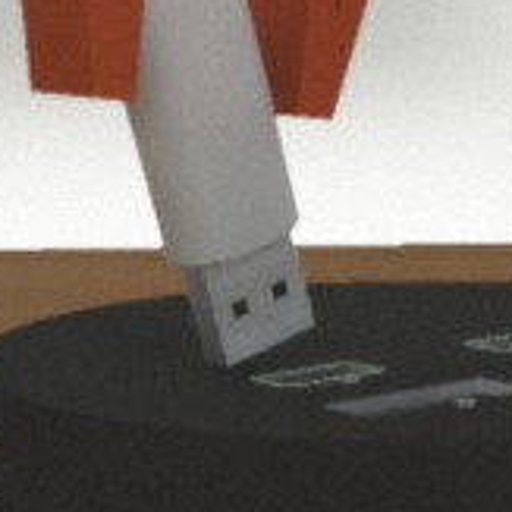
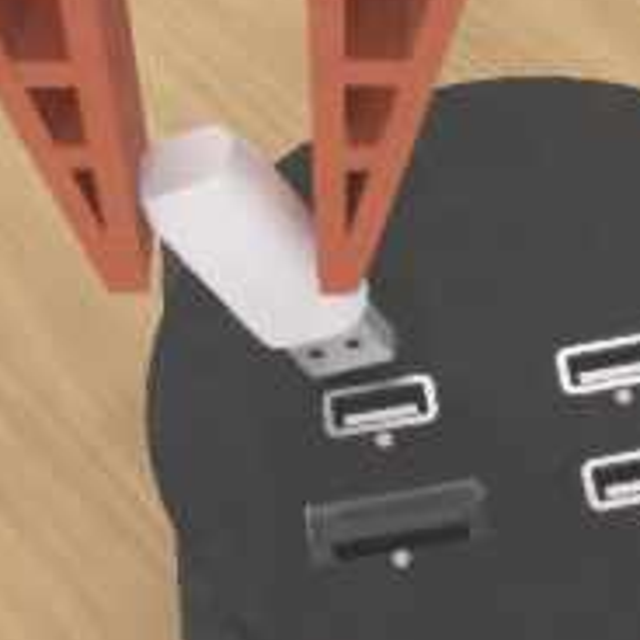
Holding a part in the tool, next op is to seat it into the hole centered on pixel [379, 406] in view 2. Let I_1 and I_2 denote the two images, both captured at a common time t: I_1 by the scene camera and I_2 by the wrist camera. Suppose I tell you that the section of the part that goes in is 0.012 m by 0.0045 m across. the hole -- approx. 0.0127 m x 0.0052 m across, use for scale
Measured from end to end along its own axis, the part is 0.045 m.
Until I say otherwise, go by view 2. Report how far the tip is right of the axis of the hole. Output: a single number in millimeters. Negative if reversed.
-1.5

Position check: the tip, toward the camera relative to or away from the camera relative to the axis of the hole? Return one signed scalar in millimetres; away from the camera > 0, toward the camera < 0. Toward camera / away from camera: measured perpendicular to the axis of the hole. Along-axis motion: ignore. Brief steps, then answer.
View 2: tip at [353, 354], hole at [379, 406]
View 1: tip at [260, 343], hole at [317, 374]
Let g be the gap along the axis, d the offset away from view 2's camera, and s the offset to the right in view 2
s ≈ -1.5 mm
In view 2 it looks 7.4 mm out along the axis: 0.53 g + 0.85 d + 0.01 s = 7.4
In view 1 it looks 3.4 mm out along the axis: 0.98 g + 0.13 d + 0.13 s = 3.4
Solving: g = 2.7 mm, d = 7.0 mm
Answer: 7.0

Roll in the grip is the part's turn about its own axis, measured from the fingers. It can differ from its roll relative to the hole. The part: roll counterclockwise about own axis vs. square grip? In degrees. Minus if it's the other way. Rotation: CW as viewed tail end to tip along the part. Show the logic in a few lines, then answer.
Across its tip, its midline runs from [313, 365] to [395, 344]
Square in the fingers, that would run from [313, 364] to [395, 344]
So it's rolled about 1° counterclockwise
Answer: 1

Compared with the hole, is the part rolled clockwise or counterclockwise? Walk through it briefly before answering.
Across its tip, its midline runs from [313, 365] to [395, 344]
Matched to the hole, that would run from [313, 369] to [394, 339]
So it's rolled about 7° clockwise
Answer: Clockwise

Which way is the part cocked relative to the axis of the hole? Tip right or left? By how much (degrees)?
Right, 17°

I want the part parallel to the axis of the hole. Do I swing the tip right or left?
Left
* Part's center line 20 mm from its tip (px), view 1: [216, 172]
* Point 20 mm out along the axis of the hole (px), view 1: [316, 189]
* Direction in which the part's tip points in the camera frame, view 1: [0.25, 0.89, 0.38]
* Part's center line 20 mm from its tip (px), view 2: [284, 277]
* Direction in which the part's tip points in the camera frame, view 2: [0.41, 0.55, 0.73]
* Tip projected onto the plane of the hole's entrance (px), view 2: [356, 366]
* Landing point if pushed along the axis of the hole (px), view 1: [261, 369]
